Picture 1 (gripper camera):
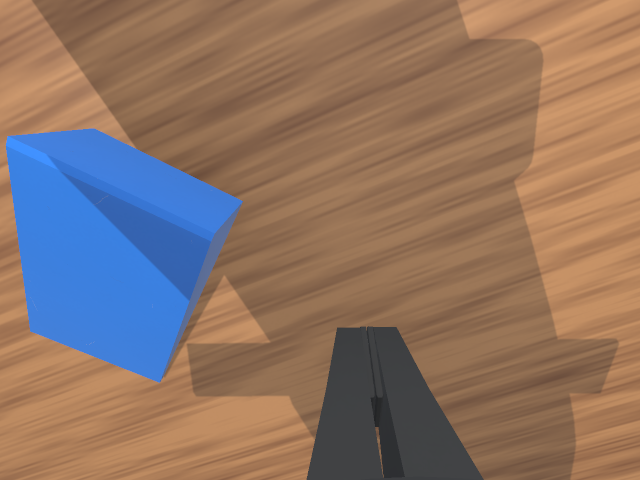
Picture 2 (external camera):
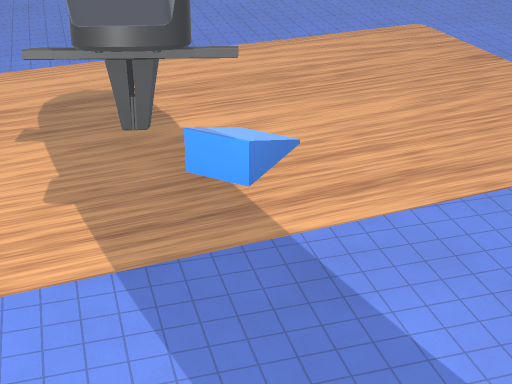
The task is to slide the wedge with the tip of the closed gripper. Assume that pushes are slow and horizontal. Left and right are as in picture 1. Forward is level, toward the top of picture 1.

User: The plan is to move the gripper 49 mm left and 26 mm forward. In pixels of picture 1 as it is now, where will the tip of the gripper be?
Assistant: [181, 254]

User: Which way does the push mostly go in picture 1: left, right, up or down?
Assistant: left

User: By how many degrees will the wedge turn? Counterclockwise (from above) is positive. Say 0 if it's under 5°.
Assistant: 16

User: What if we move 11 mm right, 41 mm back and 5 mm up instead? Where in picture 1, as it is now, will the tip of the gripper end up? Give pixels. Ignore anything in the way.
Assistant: [397, 465]
